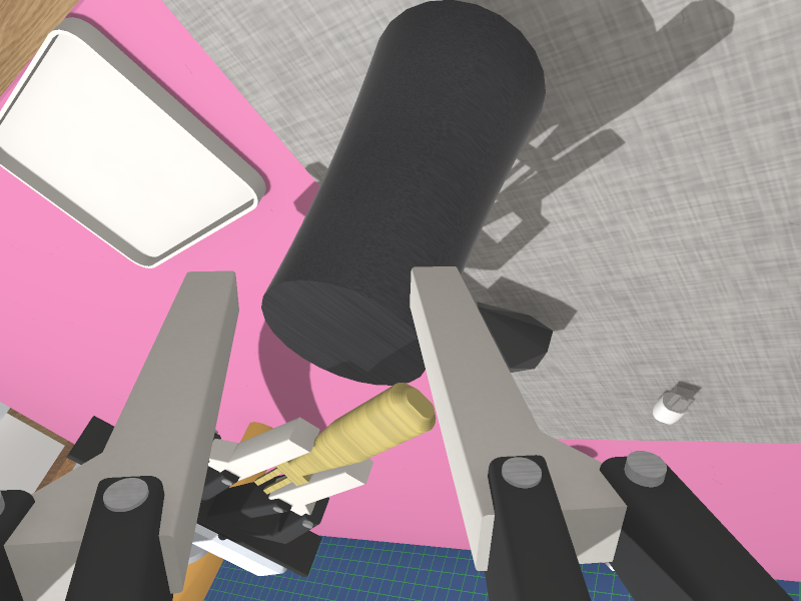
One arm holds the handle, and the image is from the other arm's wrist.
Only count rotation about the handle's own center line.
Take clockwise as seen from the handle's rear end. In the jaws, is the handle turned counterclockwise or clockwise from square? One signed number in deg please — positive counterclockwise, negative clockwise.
+15.8
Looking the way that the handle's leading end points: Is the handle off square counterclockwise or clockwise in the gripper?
Counterclockwise
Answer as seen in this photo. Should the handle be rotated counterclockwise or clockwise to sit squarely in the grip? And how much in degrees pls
Counterclockwise, 15.8°
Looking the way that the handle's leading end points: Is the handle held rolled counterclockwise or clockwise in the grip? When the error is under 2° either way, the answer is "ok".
Counterclockwise
